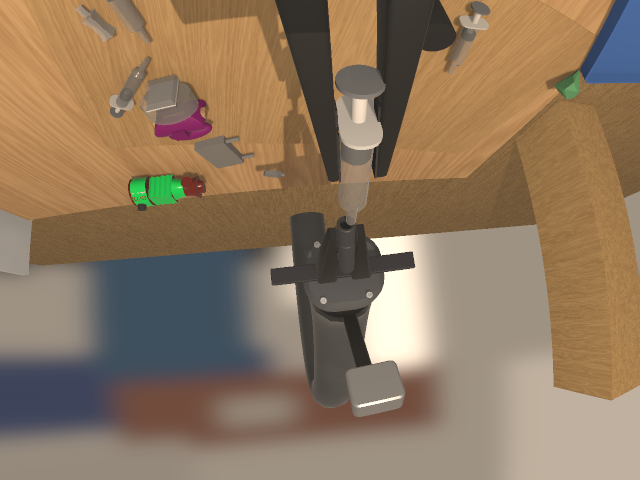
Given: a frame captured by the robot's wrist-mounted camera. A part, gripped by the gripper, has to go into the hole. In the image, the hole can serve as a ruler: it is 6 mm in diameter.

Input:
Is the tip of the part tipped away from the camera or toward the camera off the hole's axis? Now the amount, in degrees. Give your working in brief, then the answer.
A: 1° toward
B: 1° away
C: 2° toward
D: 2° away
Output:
If it were straight, the part would be seen about 31° from end-on
It's seen about 29° from end-on
Its tail end leans 31 - 29 = 2° toward the camera, so its tip points away from the camera
Answer: D
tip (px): (350, 221)
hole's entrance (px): (346, 223)
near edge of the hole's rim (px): (346, 229)
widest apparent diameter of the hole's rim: 13 px
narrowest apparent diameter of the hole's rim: 11 px
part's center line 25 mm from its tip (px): (353, 189)
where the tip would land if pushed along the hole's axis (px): (350, 221)
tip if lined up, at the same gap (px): (346, 222)
